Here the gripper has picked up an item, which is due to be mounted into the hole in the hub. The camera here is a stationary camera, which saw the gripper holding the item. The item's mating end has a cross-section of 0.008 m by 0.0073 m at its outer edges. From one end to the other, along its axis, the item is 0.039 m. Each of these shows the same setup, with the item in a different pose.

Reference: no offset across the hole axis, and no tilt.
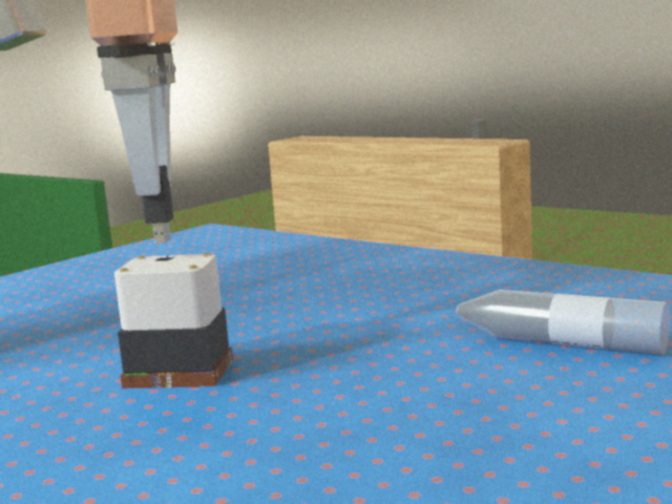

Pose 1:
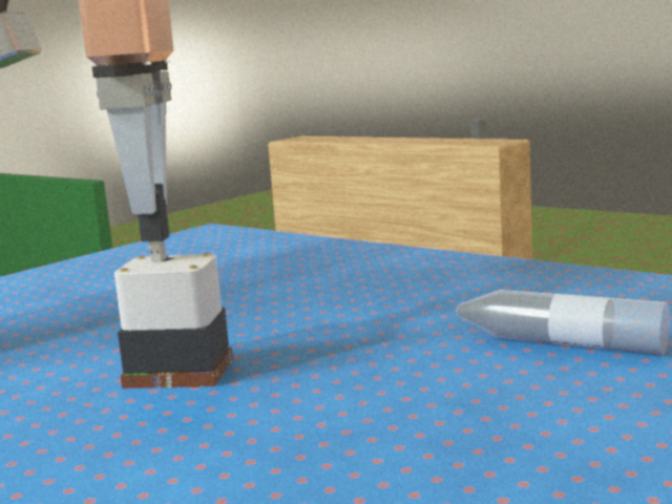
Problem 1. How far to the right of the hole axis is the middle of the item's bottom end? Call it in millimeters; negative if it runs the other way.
-3.5
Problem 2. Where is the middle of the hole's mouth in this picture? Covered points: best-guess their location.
[164, 259]

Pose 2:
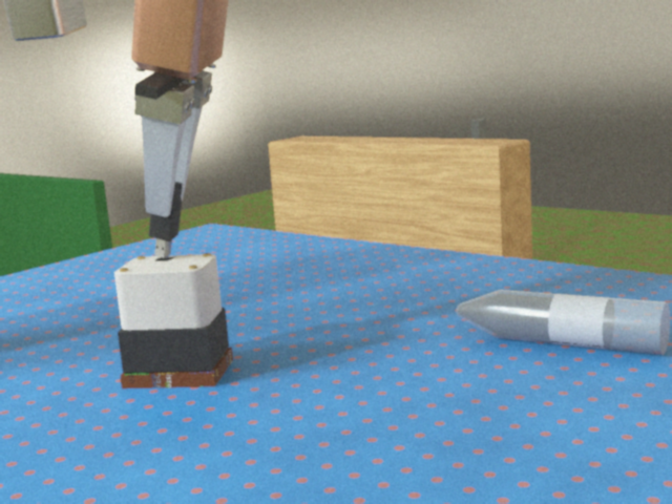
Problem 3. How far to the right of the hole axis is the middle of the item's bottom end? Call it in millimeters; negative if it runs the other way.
-0.9
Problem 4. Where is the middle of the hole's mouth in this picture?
[164, 259]

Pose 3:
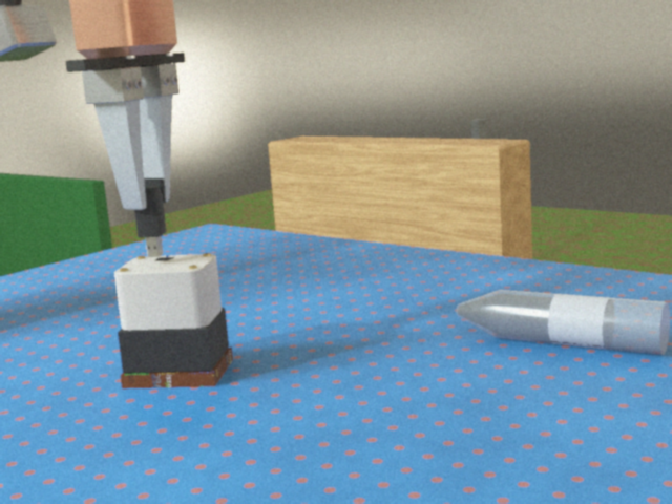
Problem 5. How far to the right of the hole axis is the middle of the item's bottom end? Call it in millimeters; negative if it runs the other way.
-4.9
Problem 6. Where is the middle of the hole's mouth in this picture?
[164, 259]

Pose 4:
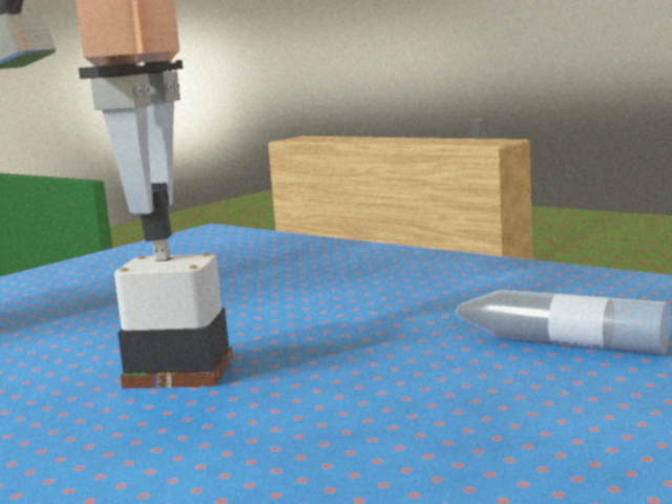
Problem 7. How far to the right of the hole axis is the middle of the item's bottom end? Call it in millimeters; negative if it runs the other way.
-0.7
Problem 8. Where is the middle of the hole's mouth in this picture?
[164, 259]

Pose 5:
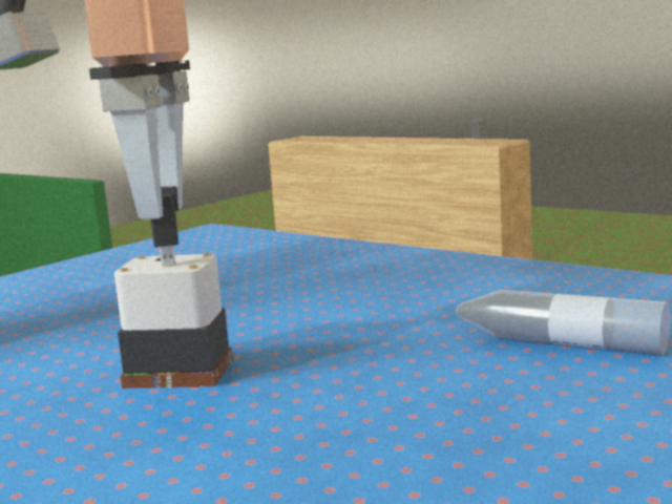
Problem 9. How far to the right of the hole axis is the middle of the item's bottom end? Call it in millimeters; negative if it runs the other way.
2.1
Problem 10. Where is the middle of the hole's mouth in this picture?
[164, 259]

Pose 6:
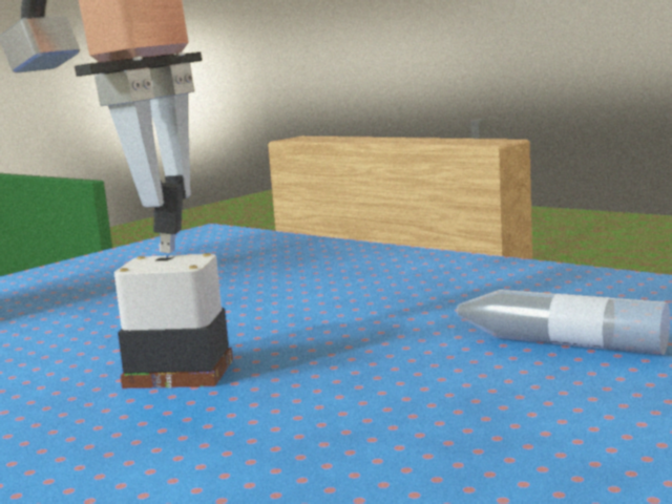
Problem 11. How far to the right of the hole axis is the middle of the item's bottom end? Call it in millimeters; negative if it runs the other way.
1.9
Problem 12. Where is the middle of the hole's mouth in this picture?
[164, 259]
